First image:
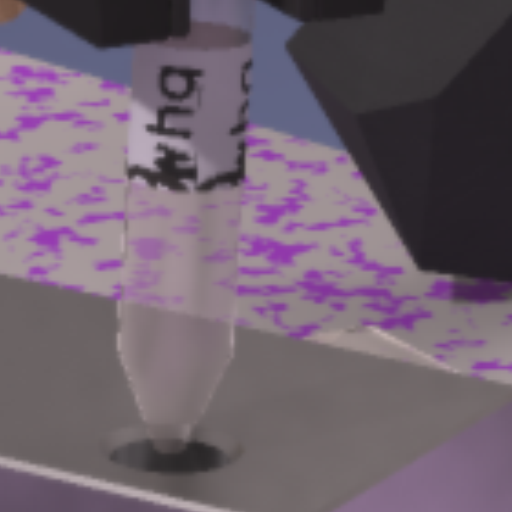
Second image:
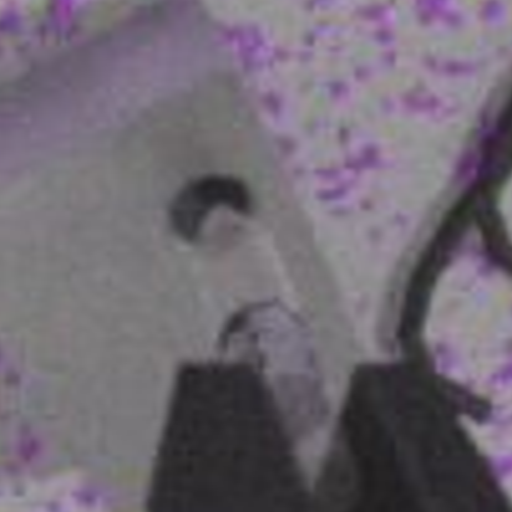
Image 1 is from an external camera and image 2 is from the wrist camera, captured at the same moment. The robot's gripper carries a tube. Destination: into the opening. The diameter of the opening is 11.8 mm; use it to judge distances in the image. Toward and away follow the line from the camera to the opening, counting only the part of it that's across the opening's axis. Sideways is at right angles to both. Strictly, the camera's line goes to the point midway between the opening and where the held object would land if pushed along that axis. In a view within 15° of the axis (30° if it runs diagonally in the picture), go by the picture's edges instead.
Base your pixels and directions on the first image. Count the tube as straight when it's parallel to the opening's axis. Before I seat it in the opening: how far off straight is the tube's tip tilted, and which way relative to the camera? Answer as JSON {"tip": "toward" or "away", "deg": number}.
{"tip": "toward", "deg": 2}
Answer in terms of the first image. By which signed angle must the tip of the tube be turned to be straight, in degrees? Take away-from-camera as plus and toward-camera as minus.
+2°
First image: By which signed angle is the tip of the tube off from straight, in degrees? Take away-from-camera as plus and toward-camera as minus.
-2°
